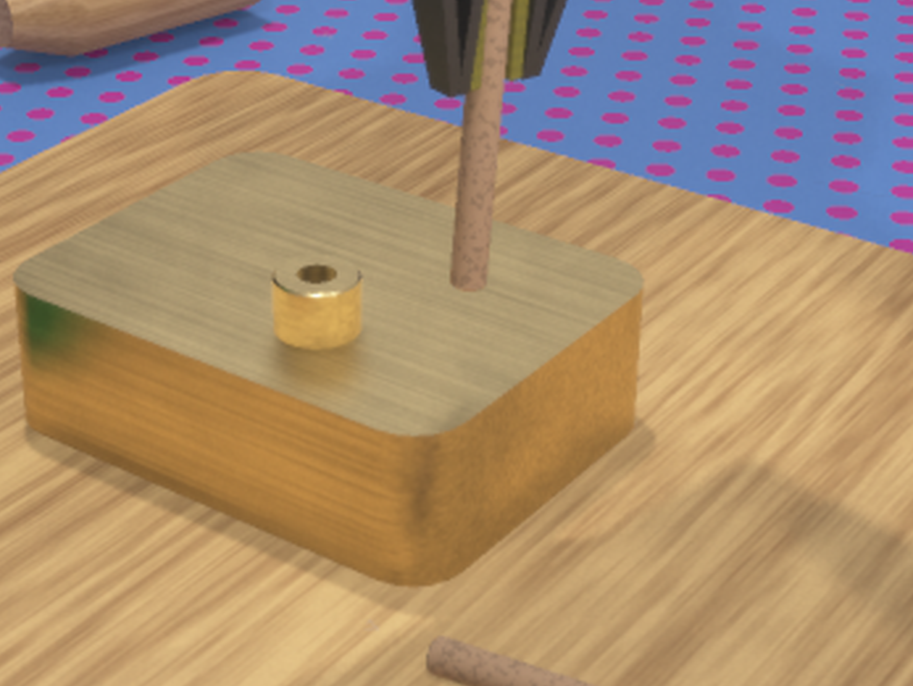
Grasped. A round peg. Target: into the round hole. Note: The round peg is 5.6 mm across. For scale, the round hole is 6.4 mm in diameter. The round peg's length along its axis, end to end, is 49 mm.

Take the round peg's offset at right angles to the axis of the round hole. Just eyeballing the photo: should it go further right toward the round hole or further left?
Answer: It should go further left.
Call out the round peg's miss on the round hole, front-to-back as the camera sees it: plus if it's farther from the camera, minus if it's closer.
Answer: -9.0 mm
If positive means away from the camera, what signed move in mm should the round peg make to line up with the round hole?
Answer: +9.0 mm
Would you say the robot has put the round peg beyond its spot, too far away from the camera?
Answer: No
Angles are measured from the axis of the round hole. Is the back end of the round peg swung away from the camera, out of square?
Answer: Yes
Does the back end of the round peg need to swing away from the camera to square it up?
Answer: No
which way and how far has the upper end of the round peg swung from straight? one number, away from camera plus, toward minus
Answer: +2°
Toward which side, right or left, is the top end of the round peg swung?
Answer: right
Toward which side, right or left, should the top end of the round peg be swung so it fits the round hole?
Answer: left
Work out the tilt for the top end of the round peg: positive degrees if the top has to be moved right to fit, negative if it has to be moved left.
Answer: -3°
